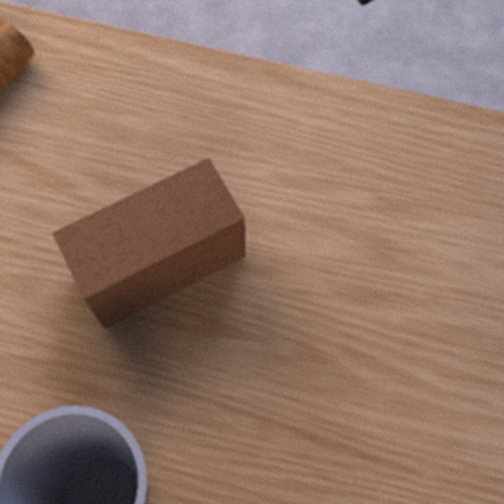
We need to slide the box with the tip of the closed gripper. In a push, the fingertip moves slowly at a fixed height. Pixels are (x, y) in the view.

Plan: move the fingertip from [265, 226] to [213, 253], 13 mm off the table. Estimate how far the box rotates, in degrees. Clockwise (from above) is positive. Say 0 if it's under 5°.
8
